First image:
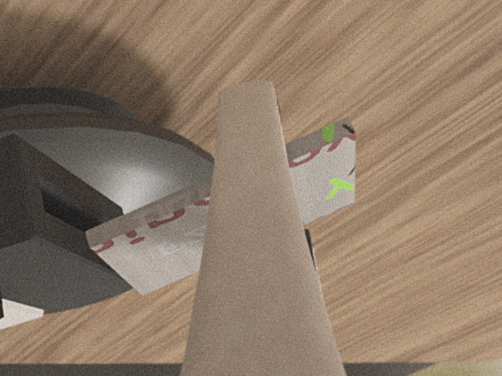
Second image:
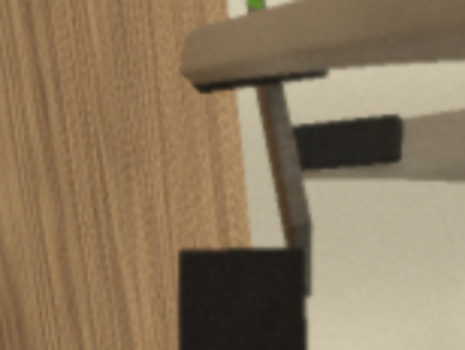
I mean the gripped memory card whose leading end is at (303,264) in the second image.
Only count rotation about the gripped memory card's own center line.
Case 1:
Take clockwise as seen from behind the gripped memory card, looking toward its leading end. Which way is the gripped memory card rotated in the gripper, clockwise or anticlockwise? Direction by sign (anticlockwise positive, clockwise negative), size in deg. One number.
23.1
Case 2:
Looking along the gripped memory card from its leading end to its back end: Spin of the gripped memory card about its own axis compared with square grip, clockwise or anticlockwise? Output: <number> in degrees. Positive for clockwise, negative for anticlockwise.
23.1
